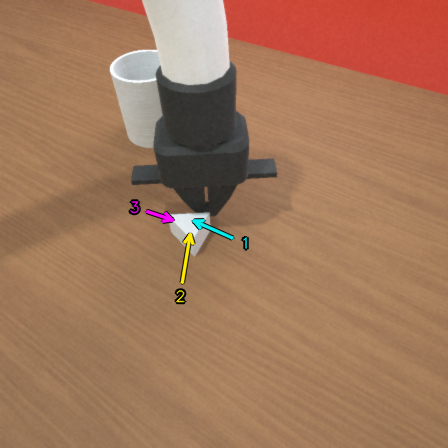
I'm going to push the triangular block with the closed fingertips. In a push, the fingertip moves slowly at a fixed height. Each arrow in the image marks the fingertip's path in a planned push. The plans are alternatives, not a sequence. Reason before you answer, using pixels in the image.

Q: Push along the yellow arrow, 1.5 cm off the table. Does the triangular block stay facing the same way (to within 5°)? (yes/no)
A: Center of mass: (190, 231)
Path: (182, 282) to (190, 234)
The line of the push goes through the center of mass.
The fingertip meets that side 46° from head-on, so it slides along it, and the force ends up right of the center of mass.
That turns it counterclockwise.
Answer: no

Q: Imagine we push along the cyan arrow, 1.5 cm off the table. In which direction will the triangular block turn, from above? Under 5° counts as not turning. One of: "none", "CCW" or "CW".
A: Center of mass: (190, 231)
Path: (232, 237) to (194, 221)
Looking along the push, its line passes 1.1 cm right of the center of mass.
Pushing on the right turns it counterclockwise.
Answer: CCW
